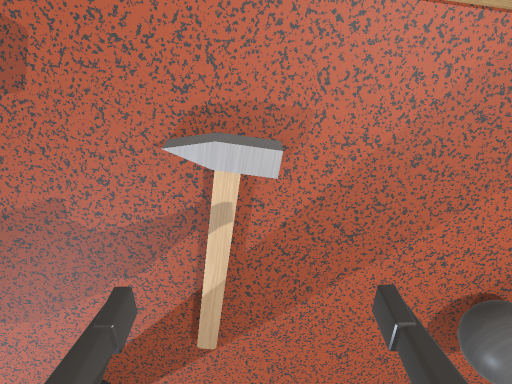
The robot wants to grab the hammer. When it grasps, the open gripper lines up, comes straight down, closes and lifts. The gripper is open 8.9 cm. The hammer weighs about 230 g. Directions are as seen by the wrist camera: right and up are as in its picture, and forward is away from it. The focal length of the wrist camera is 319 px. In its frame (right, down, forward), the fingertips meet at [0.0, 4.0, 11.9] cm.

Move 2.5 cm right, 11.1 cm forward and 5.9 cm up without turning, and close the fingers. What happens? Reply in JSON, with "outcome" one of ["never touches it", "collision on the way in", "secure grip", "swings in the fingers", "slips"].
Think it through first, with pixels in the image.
Open fingertips: [228, 165] and [352, 165]
Their height above the table: 0.4 cm
Way in: a finger hits the hammer at [226, 166].
Answer: {"outcome": "collision on the way in"}
